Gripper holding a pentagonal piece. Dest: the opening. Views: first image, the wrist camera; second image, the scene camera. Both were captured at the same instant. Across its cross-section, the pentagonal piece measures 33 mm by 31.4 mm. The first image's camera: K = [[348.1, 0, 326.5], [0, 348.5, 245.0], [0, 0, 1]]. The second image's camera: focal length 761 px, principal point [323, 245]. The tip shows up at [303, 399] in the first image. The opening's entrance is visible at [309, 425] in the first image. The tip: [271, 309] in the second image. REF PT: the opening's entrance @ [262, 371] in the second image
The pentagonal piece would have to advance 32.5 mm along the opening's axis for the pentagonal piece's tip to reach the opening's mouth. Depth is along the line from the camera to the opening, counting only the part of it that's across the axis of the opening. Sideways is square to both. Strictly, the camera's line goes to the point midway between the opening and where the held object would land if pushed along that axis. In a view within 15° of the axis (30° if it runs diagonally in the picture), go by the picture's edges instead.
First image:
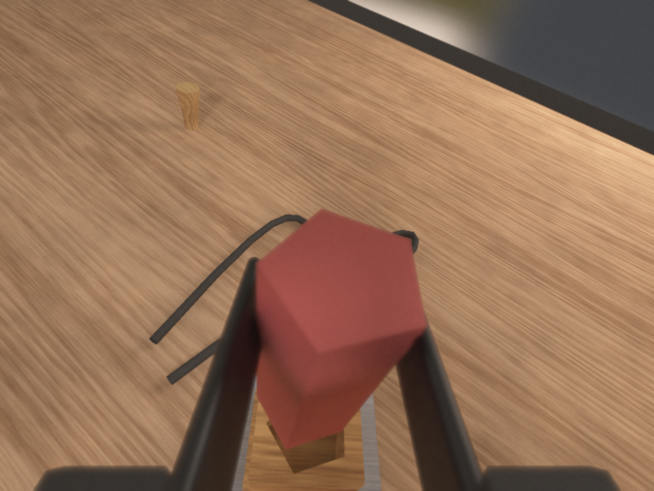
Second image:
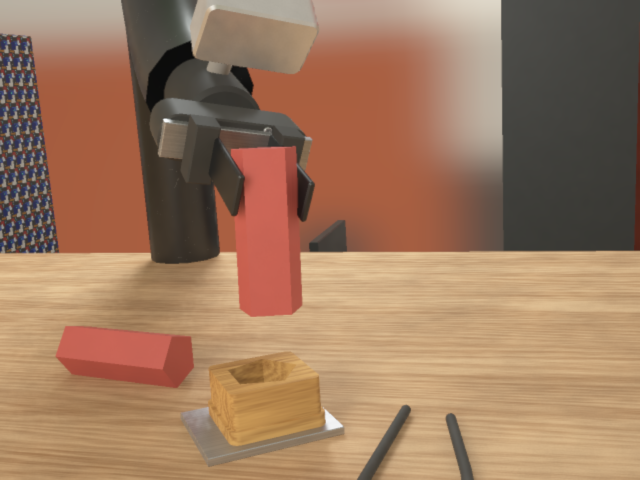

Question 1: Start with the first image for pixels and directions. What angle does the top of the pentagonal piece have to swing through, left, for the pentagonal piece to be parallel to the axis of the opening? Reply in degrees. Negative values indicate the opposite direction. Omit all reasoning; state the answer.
-1
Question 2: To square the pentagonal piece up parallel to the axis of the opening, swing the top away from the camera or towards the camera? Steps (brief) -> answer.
Tip at [303, 399]
50 mm back along its center line: [323, 343]
If it were straight, that would be at [330, 337]
The difference has a component of 8.7 px towards the camera
At about 3.4 px/mm, that's 8.7 / 3.4 = 2.6 mm
Its top leans asin(2.6 / 50) = 3° that way, so its tip points away from the camera
Answer: Away
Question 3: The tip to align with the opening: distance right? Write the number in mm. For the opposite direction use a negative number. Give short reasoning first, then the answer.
Tip at [303, 399], opening at [309, 425]
Gap along the axis ≈ 32.5 mm
Pushed straight in, it lands at [293, 424]
Its miss has a component of 15.4 px left
Scale that way ≈ 2.3 px/mm
Offset = 15.4 / 2.3 = 6.7 mm
Answer: 6.7
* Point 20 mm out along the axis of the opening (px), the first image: [317, 411]
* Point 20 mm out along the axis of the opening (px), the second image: [259, 334]
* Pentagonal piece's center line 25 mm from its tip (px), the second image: [268, 261]
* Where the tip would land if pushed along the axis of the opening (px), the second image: [275, 368]
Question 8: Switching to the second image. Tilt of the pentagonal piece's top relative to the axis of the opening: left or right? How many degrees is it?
1° right
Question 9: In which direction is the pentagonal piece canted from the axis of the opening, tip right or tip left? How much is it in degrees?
1° left
